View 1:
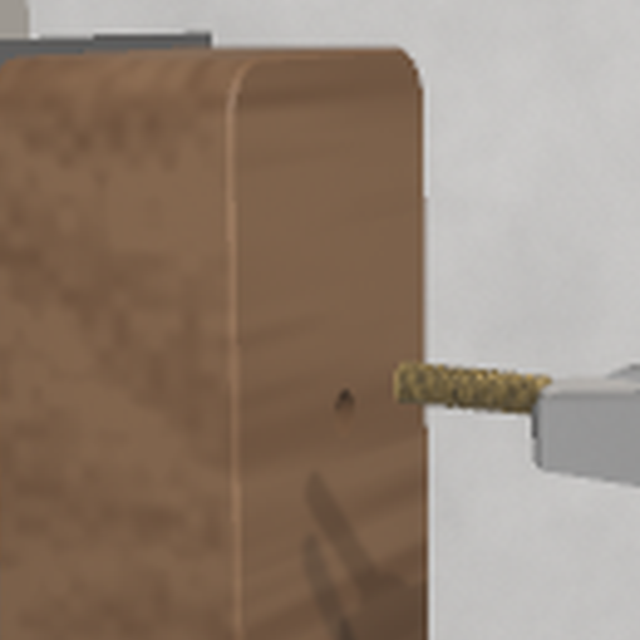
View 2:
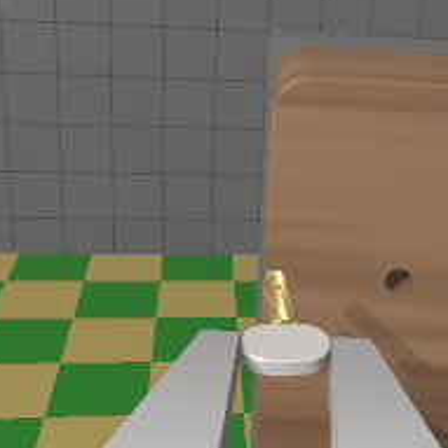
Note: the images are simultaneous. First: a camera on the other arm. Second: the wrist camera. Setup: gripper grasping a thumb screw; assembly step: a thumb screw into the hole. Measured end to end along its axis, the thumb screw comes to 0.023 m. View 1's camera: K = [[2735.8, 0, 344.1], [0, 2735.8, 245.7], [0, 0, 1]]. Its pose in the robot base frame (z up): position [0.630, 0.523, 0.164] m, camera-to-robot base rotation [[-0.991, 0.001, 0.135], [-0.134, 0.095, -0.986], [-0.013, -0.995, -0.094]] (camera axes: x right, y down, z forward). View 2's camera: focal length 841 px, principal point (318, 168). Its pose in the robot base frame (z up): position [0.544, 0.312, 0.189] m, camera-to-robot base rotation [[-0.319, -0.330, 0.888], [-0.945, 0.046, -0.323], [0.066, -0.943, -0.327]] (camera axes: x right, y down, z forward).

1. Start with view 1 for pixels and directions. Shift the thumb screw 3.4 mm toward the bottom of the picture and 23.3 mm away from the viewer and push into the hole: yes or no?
No. Tilt the thumb screw's tail end 3° toward the top of the picture and 6° toward the viewer, pivoting on its tip. Then make that move, and push it straight in.
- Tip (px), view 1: (400, 381)
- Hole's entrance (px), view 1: (344, 413)
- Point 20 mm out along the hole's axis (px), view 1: (529, 424)
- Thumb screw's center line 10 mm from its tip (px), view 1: (505, 392)
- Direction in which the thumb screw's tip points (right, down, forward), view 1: [-0.94, -0.08, 0.32]
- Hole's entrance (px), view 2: (398, 281)
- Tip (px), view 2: (275, 280)
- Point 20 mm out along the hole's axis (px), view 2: (414, 338)
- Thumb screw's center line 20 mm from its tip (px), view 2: (286, 355)
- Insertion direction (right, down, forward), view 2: [-0.03, -0.33, 0.94]
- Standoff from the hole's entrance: 15.9 mm
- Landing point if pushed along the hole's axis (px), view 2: (276, 239)
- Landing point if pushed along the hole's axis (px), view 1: (245, 373)
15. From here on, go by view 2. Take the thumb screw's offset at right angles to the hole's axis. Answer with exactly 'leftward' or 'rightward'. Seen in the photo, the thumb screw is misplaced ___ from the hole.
leftward
